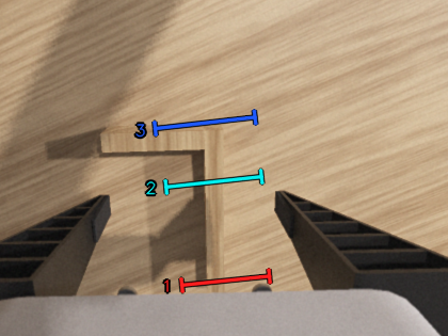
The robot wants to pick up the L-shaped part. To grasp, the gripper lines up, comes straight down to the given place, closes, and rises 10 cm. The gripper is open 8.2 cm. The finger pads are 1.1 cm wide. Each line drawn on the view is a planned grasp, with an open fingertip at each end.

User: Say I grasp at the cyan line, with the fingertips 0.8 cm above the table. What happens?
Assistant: It's held firmly, and lifts cleanly.
